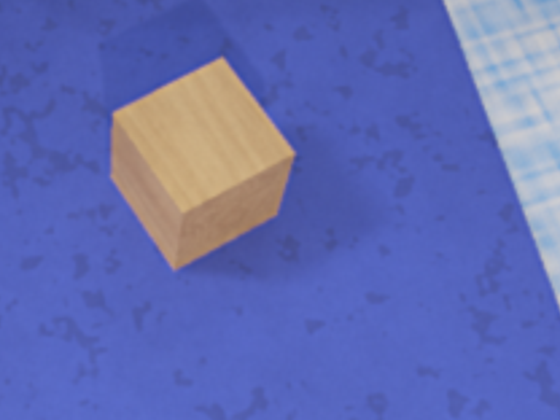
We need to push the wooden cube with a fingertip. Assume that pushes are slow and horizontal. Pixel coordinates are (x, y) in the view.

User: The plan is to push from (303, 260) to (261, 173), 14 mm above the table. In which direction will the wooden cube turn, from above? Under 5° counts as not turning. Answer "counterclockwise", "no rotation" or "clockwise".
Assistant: counterclockwise

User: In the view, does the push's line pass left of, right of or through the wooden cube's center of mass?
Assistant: Right of it

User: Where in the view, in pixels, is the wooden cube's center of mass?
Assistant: (198, 166)
